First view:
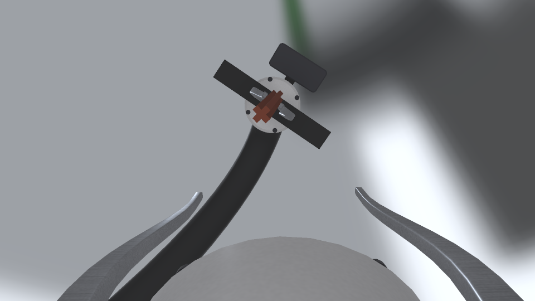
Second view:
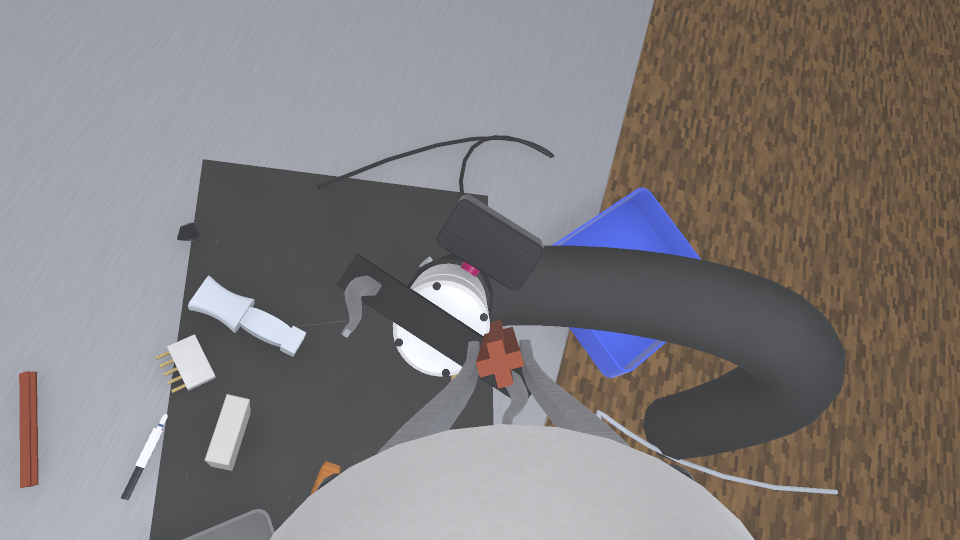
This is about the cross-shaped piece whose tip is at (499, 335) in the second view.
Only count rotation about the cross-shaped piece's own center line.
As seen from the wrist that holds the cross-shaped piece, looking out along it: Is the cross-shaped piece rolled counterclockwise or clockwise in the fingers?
Counterclockwise
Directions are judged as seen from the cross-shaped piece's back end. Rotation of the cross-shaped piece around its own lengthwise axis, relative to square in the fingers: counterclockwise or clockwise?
Counterclockwise
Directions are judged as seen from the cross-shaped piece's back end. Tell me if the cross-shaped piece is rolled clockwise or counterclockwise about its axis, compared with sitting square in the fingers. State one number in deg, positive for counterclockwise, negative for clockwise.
+13
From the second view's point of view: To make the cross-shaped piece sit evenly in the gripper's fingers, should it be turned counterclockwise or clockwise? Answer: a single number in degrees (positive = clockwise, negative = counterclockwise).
+13
